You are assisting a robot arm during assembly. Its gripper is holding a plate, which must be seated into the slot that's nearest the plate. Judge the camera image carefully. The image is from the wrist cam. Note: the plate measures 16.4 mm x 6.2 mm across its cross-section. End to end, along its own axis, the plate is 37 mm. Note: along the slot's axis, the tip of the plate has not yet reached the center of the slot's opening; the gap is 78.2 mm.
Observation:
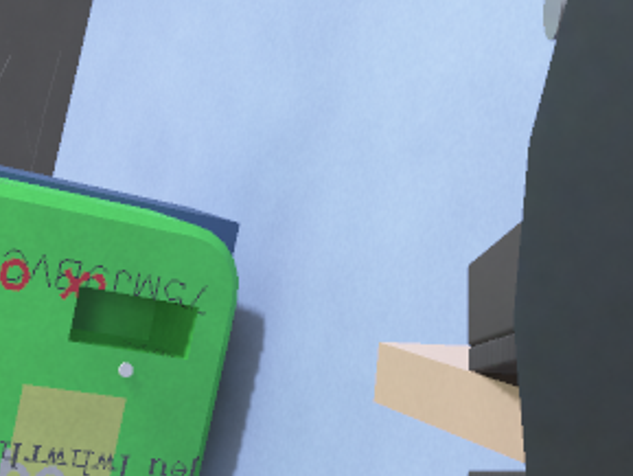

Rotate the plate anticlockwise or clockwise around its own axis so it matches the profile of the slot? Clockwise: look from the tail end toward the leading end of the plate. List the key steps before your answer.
Across its leading end, its midline runs from [444, 403] to [450, 344]
Matched to the slot, that would run from [441, 403] to [453, 345]
So it's rolled about 7° anticlockwise
Answer: clockwise
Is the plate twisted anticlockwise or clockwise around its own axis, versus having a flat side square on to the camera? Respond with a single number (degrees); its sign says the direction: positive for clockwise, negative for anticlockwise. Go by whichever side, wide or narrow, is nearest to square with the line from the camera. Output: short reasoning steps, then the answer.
Across its leading end, its midline runs from [444, 403] to [450, 344]
Square to the camera, that would run from [437, 402] to [456, 346]
So it's rolled about 15° anticlockwise
Answer: -15
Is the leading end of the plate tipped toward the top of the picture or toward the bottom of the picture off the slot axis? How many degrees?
down, 1°
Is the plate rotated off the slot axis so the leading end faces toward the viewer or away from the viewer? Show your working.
If it were straight, the plate would be seen about 35° from end-on
It's seen about 28° from end-on
Its tail end leans 35 - 28 = 7° toward the viewer, so its leading end points away from the viewer
Answer: away
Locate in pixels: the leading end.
[447, 374]
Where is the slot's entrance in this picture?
[135, 323]
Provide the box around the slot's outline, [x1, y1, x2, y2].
[68, 285, 199, 359]
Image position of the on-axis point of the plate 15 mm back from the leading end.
[515, 397]
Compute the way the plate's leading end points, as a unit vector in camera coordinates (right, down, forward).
[-0.50, -0.17, 0.85]
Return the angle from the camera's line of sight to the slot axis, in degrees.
24°
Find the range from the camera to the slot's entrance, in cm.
23.8 cm
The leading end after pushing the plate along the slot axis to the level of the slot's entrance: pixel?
[156, 260]
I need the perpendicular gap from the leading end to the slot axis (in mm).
9.5 mm
